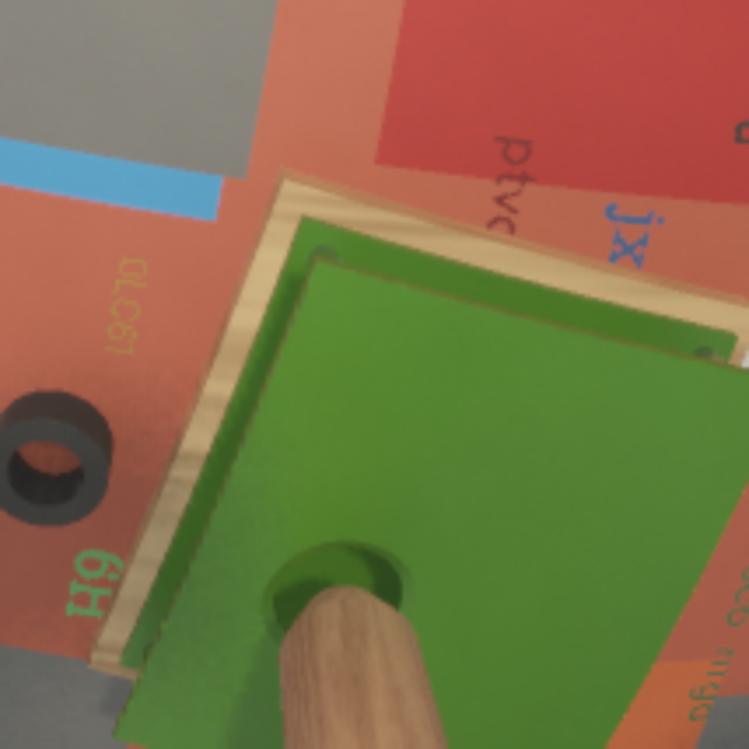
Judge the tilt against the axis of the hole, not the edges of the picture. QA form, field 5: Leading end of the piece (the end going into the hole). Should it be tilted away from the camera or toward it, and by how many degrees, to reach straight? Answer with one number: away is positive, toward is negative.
-4.0°
